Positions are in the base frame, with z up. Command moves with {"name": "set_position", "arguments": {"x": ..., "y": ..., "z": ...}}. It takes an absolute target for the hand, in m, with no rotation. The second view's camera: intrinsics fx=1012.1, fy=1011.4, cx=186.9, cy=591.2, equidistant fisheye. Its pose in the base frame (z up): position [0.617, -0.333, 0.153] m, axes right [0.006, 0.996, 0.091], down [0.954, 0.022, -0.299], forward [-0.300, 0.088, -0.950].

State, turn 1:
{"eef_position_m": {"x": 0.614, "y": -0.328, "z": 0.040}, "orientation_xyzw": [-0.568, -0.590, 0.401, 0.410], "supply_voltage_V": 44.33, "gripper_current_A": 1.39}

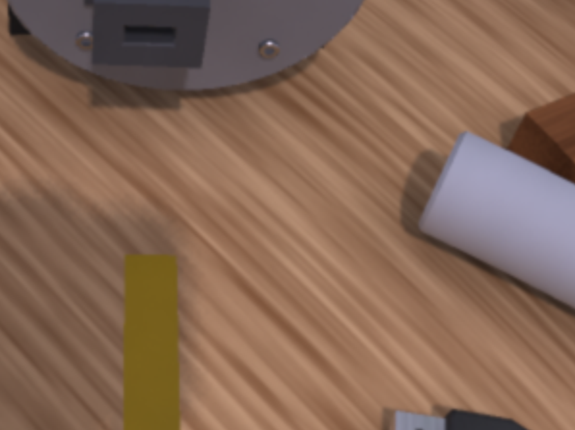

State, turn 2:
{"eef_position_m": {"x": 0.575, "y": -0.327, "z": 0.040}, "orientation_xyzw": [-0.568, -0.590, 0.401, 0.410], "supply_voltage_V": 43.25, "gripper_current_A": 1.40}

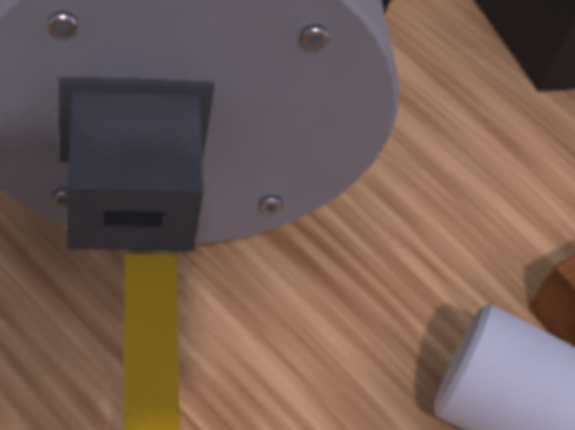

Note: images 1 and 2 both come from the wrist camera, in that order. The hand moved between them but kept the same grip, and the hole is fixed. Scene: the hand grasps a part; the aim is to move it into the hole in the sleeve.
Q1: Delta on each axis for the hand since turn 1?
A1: {"x": -0.039, "y": 0.001, "z": 0.000}

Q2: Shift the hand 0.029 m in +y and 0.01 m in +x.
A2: {"name": "set_position", "arguments": {"x": 0.585, "y": -0.298, "z": 0.040}}
